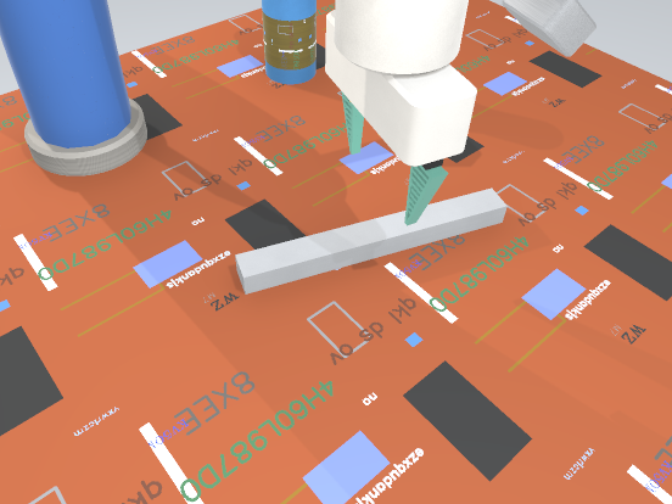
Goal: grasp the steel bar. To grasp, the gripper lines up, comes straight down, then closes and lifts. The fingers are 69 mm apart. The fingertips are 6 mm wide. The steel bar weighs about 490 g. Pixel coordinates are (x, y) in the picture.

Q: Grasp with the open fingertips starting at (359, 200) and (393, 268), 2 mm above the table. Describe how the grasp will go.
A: It's held firmly, and lifts cleanly.
